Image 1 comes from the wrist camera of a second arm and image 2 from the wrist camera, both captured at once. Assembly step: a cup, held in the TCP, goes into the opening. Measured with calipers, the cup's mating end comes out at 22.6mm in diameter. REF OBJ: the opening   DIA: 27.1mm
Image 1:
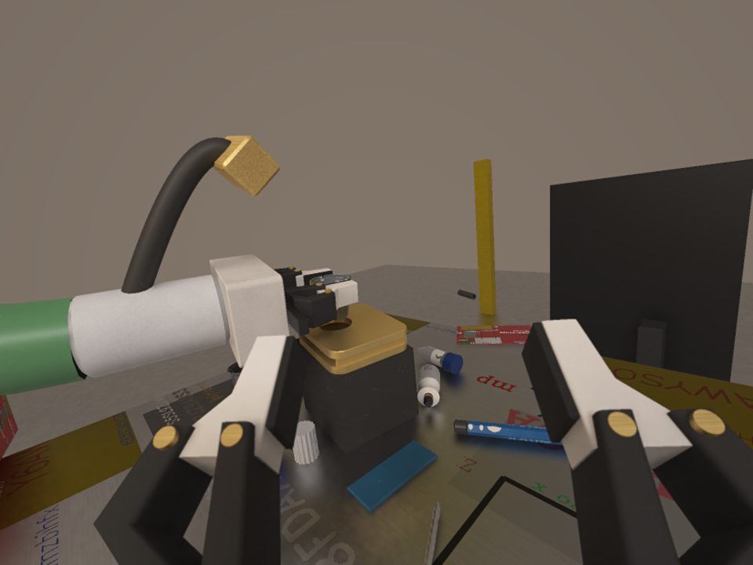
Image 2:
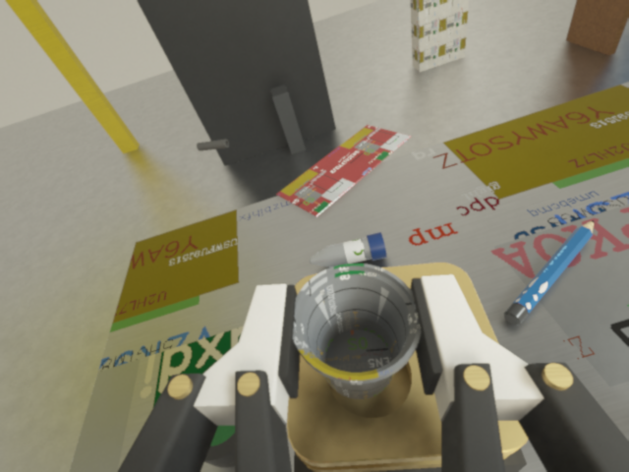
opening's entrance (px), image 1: (334, 323)
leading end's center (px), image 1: (334, 314)
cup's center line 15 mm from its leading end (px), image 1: (332, 296)
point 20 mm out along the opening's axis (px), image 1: (333, 299)
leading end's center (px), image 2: (357, 361)
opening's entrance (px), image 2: (368, 372)
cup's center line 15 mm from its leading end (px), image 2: (356, 339)
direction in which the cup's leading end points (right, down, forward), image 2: [0.11, 0.69, 0.71]
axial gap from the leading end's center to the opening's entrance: 5.7 mm
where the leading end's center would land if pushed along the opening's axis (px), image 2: (358, 368)
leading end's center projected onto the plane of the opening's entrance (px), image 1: (334, 321)

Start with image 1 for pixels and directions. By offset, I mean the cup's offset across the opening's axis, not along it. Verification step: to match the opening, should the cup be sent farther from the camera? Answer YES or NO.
NO

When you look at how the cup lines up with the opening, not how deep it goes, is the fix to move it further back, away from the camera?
No
